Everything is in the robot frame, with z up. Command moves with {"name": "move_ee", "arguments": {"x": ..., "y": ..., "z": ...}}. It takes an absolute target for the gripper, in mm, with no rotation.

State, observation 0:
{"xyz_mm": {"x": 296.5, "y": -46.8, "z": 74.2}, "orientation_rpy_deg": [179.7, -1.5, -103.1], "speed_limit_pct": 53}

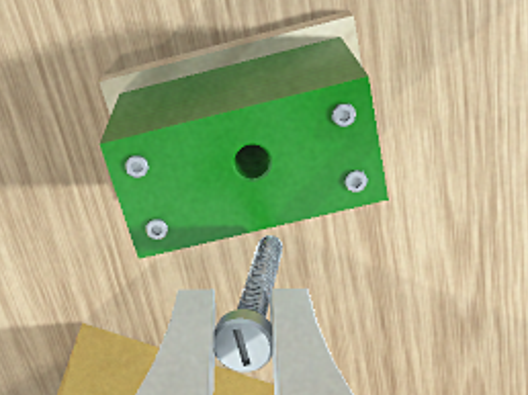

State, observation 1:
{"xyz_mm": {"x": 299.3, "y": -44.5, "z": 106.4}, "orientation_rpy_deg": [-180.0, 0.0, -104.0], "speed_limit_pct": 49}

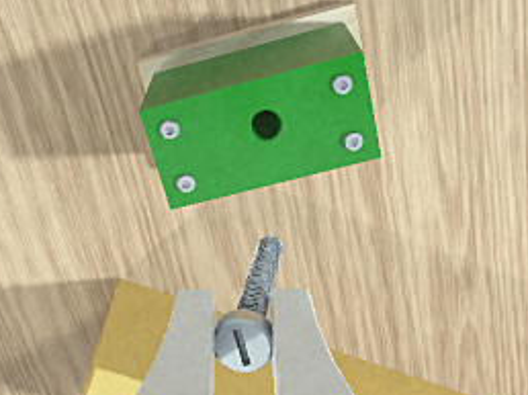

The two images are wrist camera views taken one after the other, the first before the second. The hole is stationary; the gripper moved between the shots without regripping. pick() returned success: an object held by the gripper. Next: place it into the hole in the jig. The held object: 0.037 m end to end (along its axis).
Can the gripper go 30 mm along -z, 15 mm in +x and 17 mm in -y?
{"name": "move_ee", "arguments": {"x": 314.3, "y": -61.5, "z": 76.4}}

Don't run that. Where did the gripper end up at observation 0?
{"x": 296.5, "y": -46.8, "z": 74.2}
